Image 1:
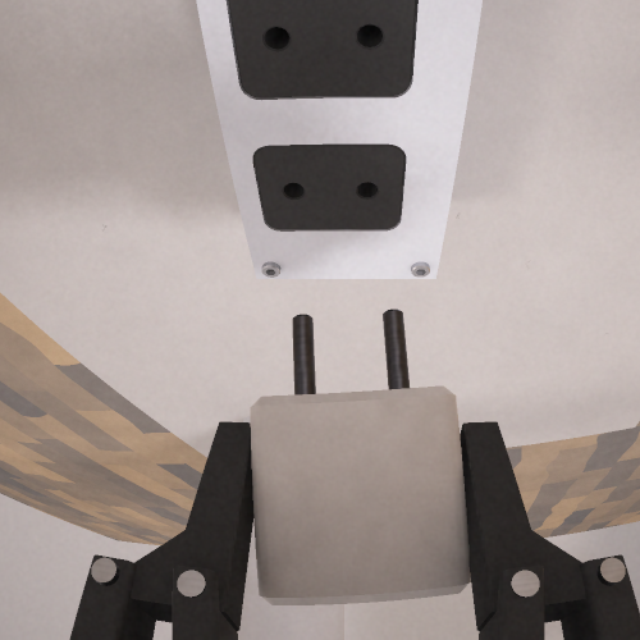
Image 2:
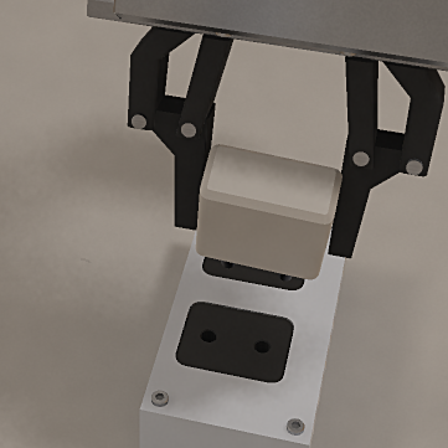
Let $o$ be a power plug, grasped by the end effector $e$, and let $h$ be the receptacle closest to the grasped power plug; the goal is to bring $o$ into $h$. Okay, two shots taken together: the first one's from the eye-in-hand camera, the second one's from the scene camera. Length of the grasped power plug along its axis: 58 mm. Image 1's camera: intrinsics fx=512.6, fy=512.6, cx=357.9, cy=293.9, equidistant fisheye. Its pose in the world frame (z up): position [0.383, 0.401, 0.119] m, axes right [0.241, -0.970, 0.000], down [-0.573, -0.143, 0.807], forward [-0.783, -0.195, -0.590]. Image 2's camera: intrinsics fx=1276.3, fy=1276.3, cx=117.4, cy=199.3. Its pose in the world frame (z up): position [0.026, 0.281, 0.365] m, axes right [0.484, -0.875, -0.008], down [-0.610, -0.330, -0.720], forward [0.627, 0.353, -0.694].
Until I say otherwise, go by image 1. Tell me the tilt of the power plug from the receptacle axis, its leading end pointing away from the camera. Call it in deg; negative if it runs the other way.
-16
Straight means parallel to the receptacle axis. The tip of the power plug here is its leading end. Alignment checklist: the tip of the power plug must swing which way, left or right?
right
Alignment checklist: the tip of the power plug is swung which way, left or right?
left
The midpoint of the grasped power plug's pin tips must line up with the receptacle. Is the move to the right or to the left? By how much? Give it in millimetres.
left, 4.9 mm
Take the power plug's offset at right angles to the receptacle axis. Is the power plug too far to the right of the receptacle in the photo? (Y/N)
Y
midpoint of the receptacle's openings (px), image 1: [330, 190]
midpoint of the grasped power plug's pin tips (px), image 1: [347, 314]
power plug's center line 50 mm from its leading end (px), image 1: [362, 557]
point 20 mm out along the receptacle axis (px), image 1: [327, 249]
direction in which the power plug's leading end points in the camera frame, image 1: [-0.06, -0.94, 0.34]
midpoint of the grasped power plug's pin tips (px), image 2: [256, 269]
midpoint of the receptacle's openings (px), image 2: [235, 341]
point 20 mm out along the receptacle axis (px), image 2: [238, 302]
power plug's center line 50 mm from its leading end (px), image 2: [269, 193]
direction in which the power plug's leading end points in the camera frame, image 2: [0.02, 0.49, 0.87]
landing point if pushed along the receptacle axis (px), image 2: [249, 344]
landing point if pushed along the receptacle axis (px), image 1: [349, 191]
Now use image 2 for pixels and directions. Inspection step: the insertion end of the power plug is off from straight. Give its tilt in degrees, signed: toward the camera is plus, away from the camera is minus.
-16°
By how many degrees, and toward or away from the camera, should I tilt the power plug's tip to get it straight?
16 degrees, toward the camera.
